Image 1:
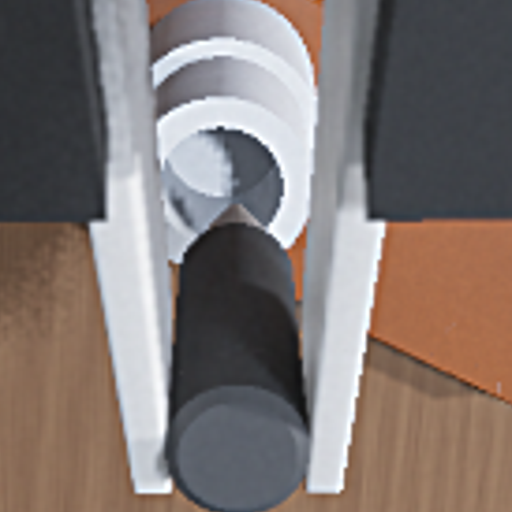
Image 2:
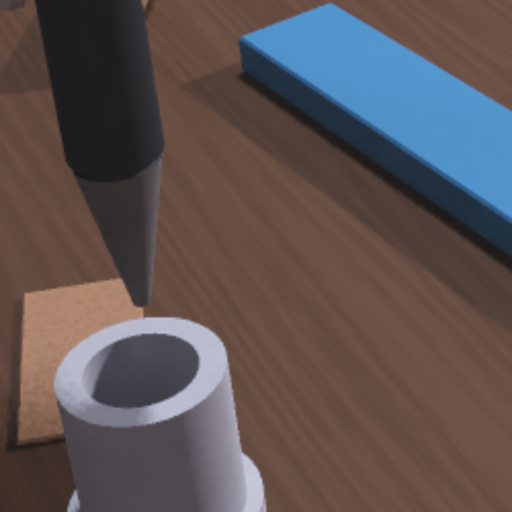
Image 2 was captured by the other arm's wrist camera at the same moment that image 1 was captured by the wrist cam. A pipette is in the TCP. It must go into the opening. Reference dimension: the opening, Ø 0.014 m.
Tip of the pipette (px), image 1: (235, 212)
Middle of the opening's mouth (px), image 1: (221, 188)
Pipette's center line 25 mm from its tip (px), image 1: (236, 291)
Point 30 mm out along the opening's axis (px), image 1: (219, 277)
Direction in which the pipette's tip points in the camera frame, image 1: [-0.01, -0.42, 0.91]
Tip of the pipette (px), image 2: (141, 301)
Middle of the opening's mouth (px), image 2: (141, 369)
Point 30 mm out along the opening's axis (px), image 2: (102, 156)
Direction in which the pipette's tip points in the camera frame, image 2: [0.06, 0.88, 0.47]
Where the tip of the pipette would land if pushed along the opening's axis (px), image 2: (152, 364)
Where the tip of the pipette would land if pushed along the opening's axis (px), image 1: (235, 187)

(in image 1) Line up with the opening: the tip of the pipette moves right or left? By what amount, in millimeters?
1.6 mm left

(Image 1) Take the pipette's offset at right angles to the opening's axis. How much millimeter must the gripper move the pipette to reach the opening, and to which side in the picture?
1.6 mm to the left

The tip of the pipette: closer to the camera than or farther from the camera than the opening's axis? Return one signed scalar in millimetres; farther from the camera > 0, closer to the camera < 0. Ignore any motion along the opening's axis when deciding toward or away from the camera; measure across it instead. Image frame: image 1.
-0.1

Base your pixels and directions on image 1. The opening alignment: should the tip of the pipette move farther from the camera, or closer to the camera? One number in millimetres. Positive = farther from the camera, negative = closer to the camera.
0.1
